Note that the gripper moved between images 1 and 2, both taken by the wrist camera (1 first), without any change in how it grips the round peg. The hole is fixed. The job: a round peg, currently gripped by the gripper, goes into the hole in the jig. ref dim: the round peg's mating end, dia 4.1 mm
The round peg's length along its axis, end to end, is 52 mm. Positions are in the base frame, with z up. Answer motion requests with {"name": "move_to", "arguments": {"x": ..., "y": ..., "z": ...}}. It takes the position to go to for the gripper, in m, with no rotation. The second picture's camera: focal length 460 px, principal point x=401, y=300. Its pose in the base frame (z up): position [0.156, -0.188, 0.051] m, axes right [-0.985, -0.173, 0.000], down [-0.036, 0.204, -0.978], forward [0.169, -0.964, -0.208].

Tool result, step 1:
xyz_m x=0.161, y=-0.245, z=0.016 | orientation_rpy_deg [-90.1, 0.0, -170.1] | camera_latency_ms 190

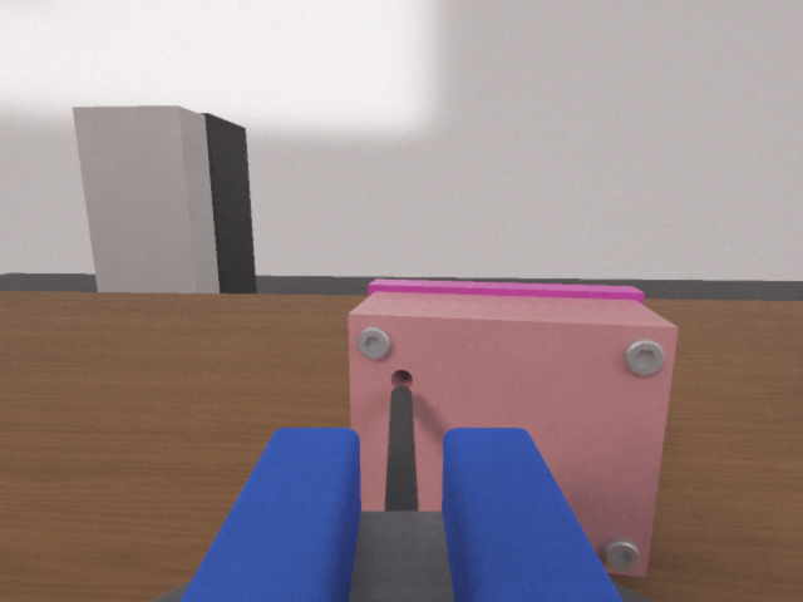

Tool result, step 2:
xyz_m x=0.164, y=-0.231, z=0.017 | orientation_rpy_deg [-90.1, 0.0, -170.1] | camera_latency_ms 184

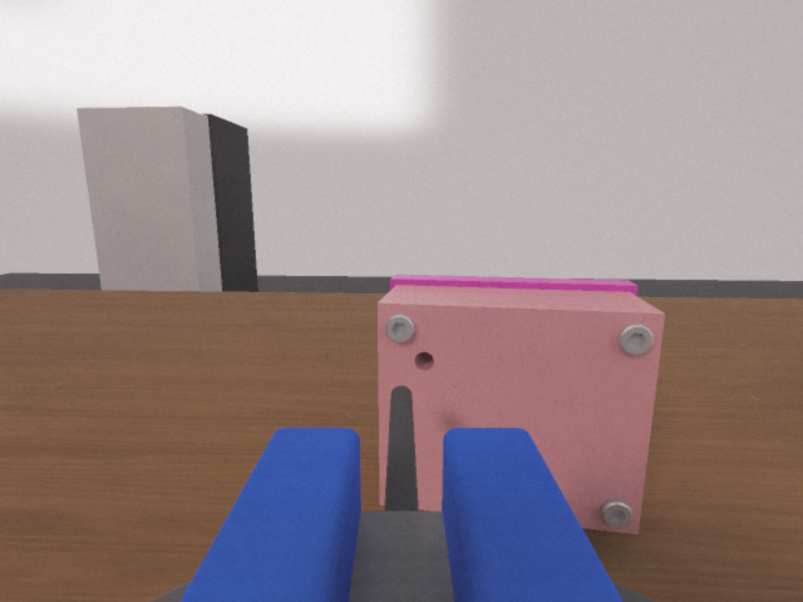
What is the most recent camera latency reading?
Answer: 184 ms

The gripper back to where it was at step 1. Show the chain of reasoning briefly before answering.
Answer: Now at x=0.164, y=-0.231, z=0.017
Move by x=-0.003, y=-0.014, z=-0.001
x: 0.164 - 0.003 = 0.161
y: -0.231 - 0.014 = -0.245
z: 0.017 - 0.001 = 0.016
So: {"name": "move_to", "arguments": {"x": 0.161, "y": -0.245, "z": 0.016}}
